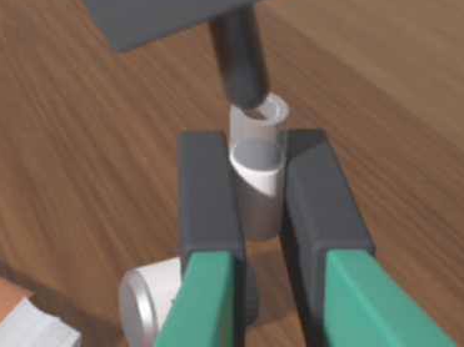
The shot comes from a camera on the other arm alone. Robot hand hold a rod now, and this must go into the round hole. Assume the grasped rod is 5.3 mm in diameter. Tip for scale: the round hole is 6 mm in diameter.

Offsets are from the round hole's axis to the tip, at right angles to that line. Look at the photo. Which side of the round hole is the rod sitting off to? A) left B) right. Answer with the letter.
A

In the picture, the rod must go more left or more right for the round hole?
More right

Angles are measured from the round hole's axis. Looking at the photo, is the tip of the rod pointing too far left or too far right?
It's pointing too far right.

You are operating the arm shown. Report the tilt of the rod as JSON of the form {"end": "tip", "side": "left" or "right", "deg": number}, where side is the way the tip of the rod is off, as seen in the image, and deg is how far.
{"end": "tip", "side": "right", "deg": 12}

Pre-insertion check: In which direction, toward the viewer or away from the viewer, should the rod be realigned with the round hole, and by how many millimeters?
Away from the viewer, 30 mm

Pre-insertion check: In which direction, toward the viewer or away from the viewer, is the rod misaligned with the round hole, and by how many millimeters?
Toward the viewer, 30 mm
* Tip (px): (250, 105)
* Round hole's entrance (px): (259, 107)
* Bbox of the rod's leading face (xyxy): [239, 98, 261, 111]
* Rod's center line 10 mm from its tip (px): (233, 27)
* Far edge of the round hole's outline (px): (259, 96)
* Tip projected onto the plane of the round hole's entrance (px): (245, 255)
